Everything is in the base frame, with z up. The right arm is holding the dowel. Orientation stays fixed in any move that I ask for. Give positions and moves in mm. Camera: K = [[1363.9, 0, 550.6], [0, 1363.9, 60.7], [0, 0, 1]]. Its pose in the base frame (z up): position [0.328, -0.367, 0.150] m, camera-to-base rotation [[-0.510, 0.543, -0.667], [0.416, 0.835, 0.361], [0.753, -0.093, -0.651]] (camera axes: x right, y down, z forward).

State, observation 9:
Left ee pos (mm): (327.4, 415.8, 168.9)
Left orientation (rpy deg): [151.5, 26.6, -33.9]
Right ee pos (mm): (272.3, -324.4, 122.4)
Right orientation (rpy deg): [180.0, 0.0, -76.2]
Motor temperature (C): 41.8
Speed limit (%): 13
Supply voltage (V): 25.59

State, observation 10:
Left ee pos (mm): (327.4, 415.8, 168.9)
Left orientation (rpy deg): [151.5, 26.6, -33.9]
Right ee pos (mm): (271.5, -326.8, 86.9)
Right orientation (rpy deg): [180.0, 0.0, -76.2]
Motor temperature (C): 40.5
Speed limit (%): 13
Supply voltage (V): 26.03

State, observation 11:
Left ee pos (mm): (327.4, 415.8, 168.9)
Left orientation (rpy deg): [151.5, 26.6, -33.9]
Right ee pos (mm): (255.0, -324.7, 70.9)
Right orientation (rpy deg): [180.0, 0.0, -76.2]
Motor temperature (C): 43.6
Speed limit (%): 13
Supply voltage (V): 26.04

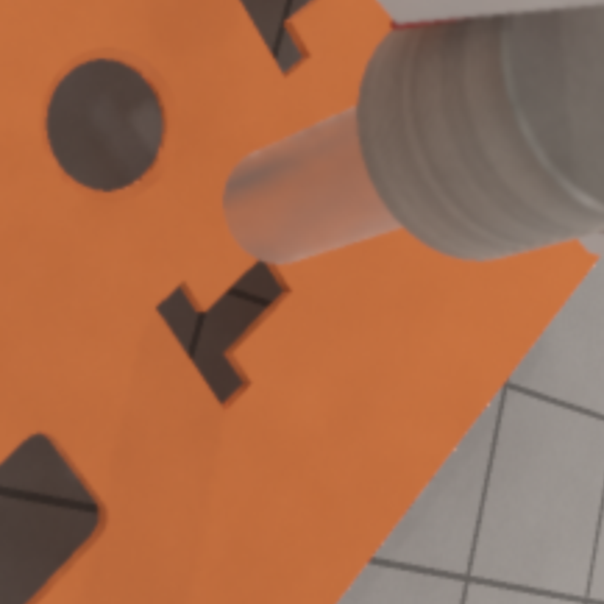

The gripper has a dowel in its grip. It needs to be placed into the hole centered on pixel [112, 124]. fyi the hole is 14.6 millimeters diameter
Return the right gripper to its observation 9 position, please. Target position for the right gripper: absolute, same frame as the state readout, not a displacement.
(272.3, -324.4, 122.4)

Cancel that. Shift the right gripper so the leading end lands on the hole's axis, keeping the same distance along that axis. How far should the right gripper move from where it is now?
(2.8, -13.8, 0.0)

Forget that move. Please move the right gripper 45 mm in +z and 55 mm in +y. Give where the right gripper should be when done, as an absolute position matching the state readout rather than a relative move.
(255.0, -269.7, 115.9)
